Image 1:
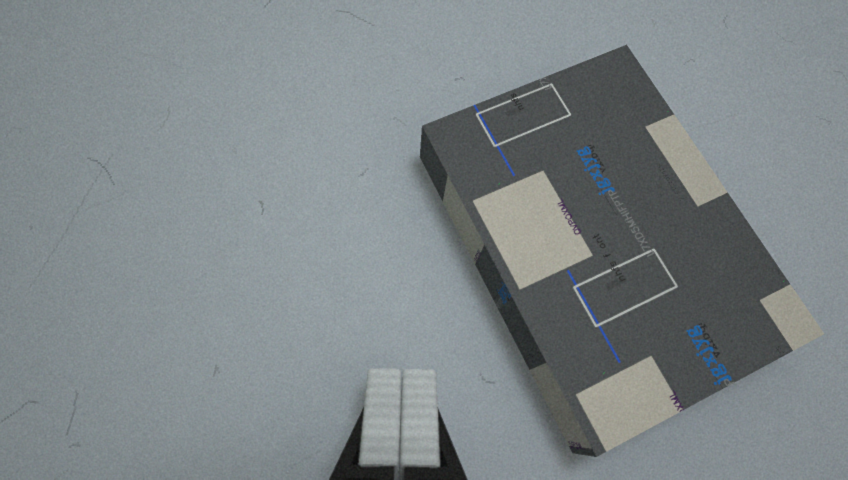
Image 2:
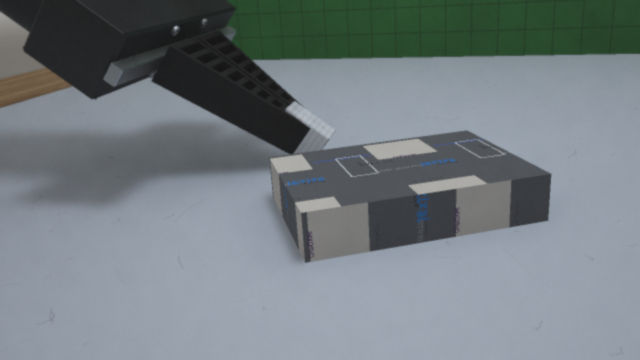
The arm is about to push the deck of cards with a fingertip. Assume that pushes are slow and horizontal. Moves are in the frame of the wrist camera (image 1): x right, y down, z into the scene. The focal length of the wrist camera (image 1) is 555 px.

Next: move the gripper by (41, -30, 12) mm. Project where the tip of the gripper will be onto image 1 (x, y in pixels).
(552, 275)

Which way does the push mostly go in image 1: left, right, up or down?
right

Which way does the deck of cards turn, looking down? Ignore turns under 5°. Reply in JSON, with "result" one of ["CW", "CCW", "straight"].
{"result": "straight"}

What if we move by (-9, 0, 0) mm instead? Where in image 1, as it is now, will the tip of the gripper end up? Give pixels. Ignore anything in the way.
(367, 395)
